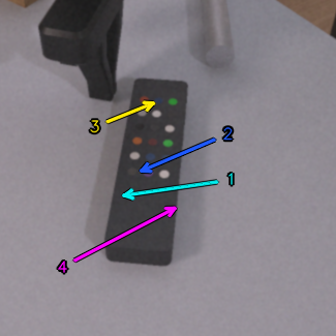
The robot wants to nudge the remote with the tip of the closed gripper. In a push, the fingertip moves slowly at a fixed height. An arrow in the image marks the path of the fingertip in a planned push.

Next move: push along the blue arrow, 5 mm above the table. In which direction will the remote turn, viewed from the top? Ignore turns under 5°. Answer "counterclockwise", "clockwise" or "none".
none
